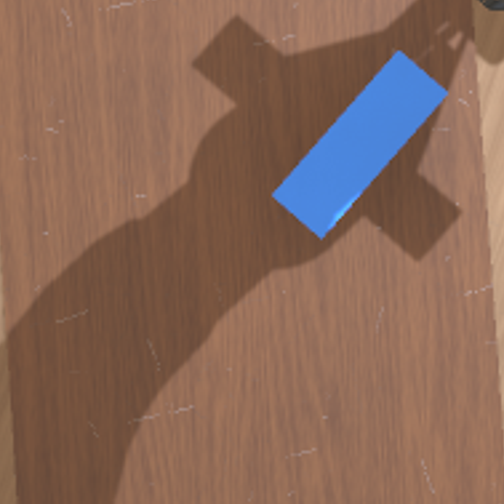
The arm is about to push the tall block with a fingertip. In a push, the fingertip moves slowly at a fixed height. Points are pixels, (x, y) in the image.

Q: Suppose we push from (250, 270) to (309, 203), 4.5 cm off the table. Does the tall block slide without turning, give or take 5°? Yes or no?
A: Yes
